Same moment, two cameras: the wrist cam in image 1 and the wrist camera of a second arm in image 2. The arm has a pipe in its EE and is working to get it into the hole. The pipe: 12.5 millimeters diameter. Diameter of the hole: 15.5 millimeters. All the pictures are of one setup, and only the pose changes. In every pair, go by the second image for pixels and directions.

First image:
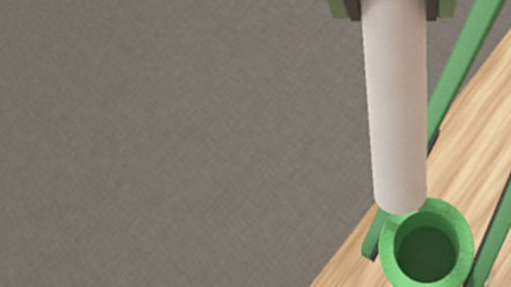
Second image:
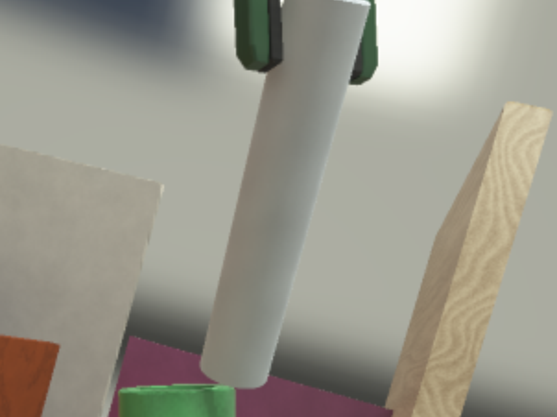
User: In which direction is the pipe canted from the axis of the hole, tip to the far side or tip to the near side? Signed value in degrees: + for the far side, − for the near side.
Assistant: 26
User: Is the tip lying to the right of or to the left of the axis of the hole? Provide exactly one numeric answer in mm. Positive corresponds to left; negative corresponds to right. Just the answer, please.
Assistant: -11
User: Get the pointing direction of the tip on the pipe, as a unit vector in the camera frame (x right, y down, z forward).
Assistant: [-0.19, 0.86, 0.48]

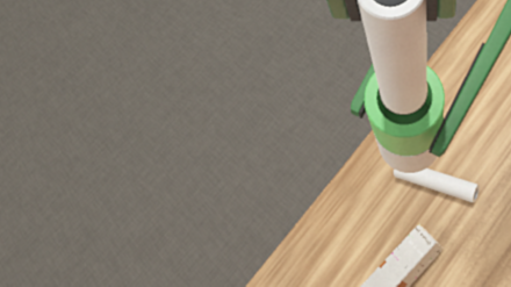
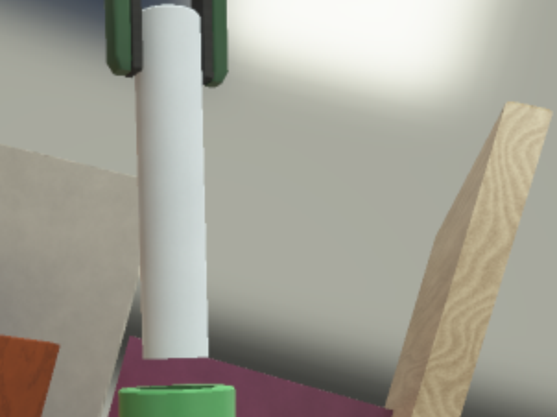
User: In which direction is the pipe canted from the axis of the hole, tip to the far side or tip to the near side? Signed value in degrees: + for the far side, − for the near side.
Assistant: 0
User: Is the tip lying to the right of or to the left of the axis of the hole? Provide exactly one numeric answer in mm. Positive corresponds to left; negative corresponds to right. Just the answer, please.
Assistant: 0
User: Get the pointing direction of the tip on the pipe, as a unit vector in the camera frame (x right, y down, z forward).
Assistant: [0.03, 1.00, 0.06]

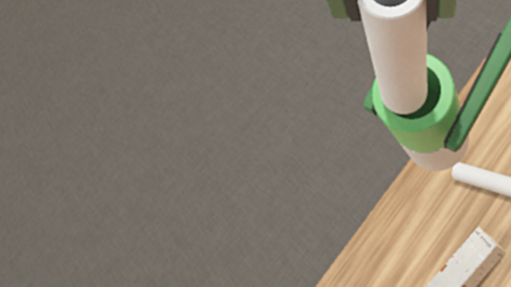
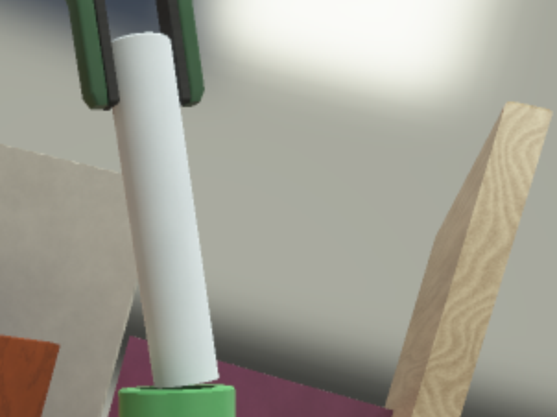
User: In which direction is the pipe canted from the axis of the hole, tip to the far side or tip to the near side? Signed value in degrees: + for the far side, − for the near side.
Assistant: 3
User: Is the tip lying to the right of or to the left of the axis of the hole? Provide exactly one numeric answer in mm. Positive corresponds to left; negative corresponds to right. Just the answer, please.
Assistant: -2
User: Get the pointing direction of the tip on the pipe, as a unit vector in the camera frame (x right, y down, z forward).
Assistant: [0.15, 0.98, 0.11]

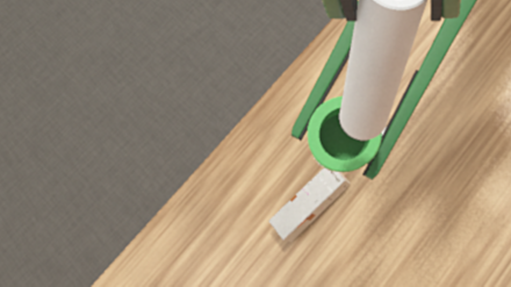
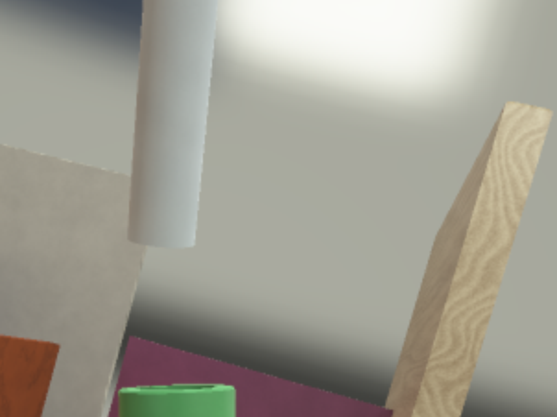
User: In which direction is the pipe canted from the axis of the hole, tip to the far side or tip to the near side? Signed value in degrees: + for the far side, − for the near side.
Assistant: 17
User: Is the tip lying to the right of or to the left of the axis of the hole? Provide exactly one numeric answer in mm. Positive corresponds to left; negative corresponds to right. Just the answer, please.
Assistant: 2
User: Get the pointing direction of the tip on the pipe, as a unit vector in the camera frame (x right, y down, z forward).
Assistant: [-0.09, 0.94, 0.34]
